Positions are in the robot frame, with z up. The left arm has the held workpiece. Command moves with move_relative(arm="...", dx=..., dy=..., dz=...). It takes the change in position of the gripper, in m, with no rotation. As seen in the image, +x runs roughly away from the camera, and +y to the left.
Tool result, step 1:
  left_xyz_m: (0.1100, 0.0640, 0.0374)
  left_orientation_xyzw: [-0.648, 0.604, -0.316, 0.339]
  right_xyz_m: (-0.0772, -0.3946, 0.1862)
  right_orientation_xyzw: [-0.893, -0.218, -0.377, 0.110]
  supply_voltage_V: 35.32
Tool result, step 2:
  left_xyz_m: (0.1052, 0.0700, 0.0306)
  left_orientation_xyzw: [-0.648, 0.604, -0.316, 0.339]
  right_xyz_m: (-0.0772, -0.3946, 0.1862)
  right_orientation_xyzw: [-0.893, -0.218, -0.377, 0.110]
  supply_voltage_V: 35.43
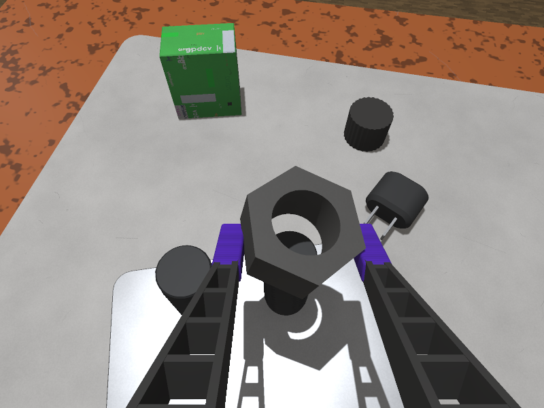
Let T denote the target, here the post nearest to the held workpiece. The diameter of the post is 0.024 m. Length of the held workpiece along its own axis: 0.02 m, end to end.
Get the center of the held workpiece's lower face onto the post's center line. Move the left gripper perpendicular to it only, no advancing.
move_relative(arm="left", dx=0.0000, dy=0.0001, dz=0.0000)
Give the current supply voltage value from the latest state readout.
35.43 V
